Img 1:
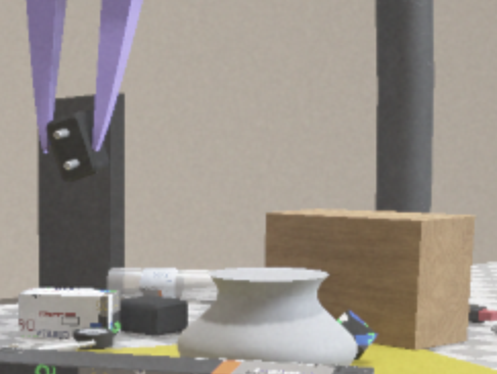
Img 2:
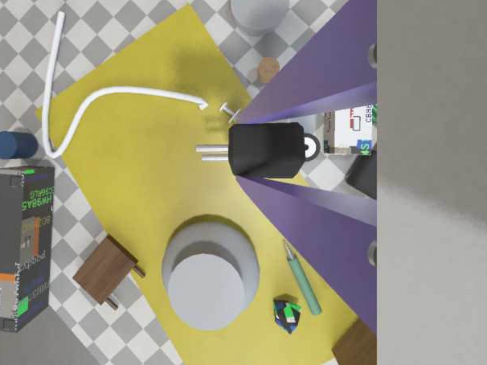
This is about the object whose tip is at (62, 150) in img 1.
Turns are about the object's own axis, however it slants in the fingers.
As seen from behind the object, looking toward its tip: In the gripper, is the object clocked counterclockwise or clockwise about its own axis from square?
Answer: Clockwise
